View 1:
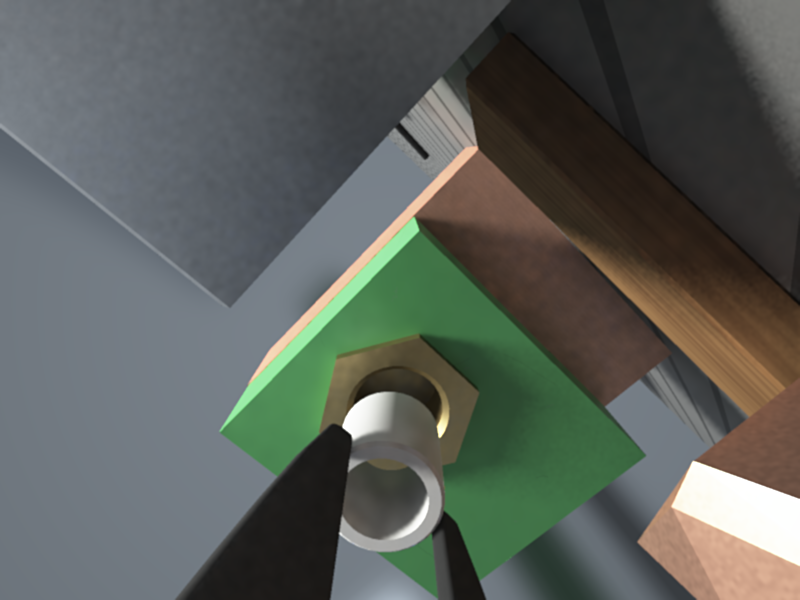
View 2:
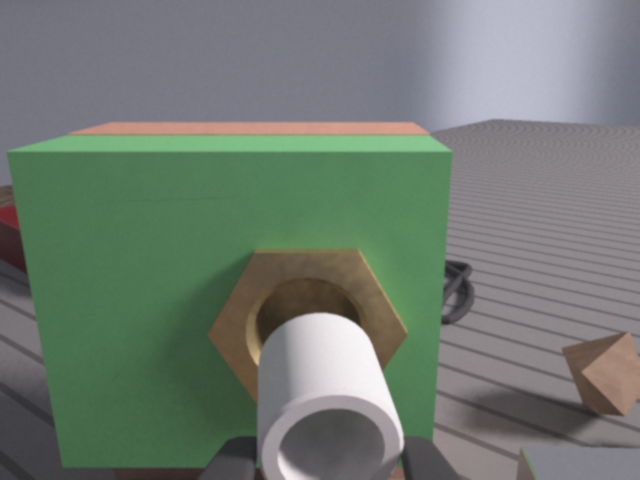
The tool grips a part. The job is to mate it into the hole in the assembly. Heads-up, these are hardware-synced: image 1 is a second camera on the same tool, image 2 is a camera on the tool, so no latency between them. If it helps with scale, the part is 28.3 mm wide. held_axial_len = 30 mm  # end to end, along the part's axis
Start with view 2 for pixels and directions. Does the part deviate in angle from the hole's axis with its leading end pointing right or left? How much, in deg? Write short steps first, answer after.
Leading end at (316, 365)
20 mm back along its center line: (326, 419)
If it were straight, that would be at (314, 416)
The difference has a component of 11.6 px right
At about 4.83 px/mm, that's 11.6 / 4.83 = 2.4 mm
Its back end leans asin(2.4 / 20) = 7° that way, so its leading end points left
=> Left, 7°
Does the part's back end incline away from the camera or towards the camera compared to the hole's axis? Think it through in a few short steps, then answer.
If it were straight, the part would be seen about 31° from end-on
It's seen about 34° from end-on
Its back end leans 34 - 31 = 3° away from the camera, so its leading end points towards the camera
=> Away
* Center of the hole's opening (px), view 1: (397, 412)
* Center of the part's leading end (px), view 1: (390, 437)
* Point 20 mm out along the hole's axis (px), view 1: (398, 450)
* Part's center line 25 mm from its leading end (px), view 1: (384, 487)
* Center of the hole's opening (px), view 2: (307, 335)
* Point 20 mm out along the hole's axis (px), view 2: (304, 374)
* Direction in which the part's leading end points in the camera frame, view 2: [-0.12, -0.34, 0.93]
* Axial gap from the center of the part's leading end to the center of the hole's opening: 16.5 mm
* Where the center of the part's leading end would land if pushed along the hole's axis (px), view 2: (318, 333)
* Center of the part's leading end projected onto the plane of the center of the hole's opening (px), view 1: (390, 408)
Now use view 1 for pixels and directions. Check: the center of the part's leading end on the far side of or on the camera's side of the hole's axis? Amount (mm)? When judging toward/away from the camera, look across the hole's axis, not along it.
Camera's side, 1.7 mm
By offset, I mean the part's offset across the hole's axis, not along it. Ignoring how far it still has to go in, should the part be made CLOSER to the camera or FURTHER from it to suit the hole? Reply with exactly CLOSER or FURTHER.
FURTHER
